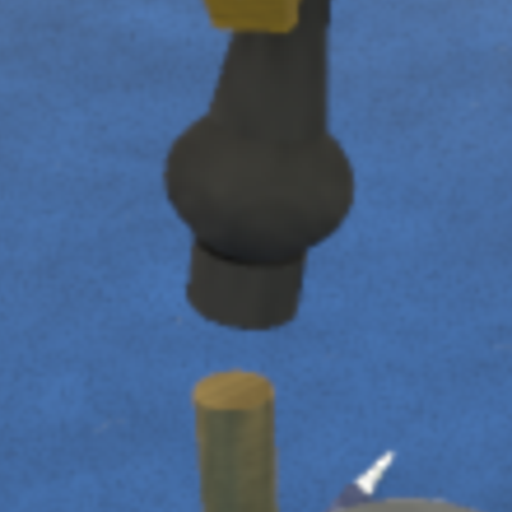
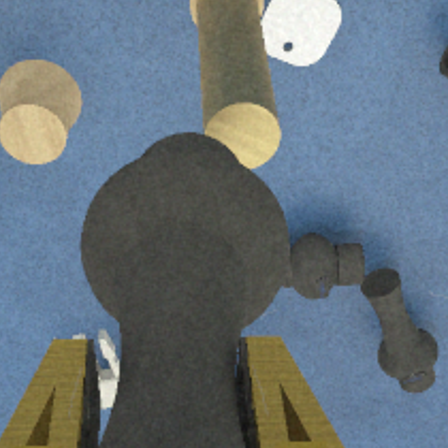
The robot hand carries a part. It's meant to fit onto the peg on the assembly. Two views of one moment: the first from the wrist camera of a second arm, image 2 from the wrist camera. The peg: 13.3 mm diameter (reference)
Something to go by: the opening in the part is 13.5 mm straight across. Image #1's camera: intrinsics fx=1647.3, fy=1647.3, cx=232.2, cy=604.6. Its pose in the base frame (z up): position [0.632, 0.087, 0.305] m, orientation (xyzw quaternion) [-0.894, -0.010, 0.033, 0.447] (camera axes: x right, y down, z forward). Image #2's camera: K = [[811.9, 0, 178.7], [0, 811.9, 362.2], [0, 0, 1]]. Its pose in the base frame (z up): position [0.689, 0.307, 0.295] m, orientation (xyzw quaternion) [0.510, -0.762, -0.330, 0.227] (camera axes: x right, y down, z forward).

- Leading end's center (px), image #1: x=242, y=302
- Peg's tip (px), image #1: x=233, y=390
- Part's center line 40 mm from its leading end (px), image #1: x=275, y=66
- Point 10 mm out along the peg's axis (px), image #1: x=230, y=336
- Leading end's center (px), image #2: x=188, y=186
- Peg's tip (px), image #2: x=242, y=138
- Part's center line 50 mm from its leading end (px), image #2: x=177, y=372
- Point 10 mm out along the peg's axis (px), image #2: x=245, y=171
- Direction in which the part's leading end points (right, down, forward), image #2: [0.04, -0.61, 0.79]
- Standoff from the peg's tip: 11.1 mm
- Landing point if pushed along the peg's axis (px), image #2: x=187, y=149
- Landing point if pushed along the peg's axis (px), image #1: x=245, y=362

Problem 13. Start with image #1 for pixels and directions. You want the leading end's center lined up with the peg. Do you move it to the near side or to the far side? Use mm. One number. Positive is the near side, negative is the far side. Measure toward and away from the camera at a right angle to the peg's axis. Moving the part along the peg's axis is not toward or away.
9.4

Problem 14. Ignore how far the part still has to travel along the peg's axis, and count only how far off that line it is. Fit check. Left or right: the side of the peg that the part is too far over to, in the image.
Right

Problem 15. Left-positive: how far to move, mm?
2.2 mm

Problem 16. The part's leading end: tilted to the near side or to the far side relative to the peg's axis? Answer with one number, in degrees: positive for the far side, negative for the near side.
2.0
